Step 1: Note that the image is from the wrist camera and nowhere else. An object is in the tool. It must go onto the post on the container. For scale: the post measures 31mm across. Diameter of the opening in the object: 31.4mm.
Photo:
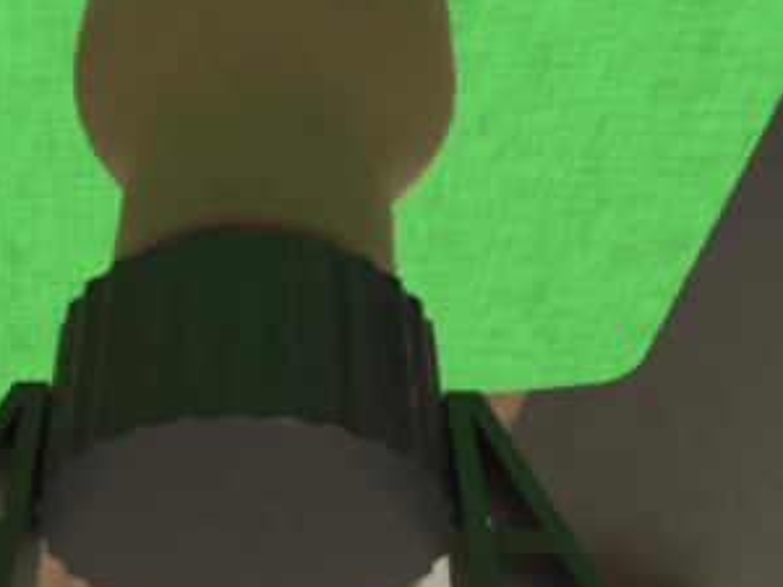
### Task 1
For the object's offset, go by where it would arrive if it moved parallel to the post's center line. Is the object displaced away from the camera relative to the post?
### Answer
No

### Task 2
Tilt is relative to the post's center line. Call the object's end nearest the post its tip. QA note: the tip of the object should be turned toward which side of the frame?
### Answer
Right
